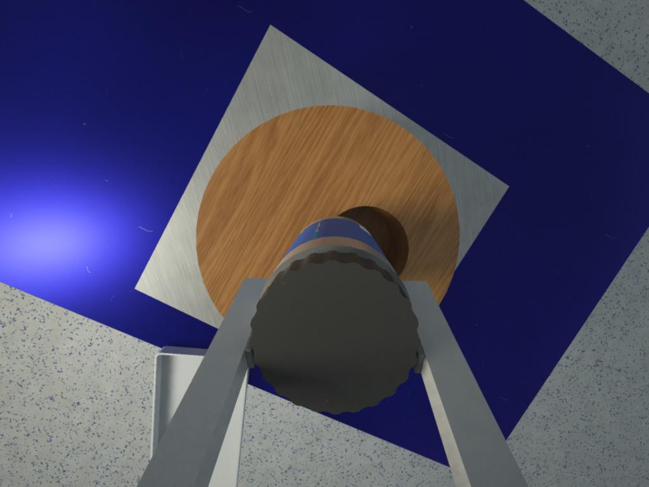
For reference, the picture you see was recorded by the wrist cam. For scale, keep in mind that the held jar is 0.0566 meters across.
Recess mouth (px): (364, 251)
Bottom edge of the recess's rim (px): (363, 294)
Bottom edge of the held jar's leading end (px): (334, 294)
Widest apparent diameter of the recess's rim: 90 px
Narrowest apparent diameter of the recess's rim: 86 px
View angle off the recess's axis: 17°
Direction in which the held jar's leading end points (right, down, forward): [0.04, -0.22, 0.98]
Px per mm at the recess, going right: 1.4
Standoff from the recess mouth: 5.4 mm
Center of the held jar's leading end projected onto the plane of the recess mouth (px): (334, 256)
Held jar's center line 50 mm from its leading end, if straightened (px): (346, 279)

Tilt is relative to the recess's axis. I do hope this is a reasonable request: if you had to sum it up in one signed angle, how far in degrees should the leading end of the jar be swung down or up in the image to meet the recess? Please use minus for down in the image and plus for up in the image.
-3°

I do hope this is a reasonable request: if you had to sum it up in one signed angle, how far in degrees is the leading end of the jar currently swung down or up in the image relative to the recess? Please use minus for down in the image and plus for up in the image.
+3°

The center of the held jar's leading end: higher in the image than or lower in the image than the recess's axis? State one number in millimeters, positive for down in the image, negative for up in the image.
3.1

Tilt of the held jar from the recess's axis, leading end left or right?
Right

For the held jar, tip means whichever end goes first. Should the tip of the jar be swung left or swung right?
It should be swung left.
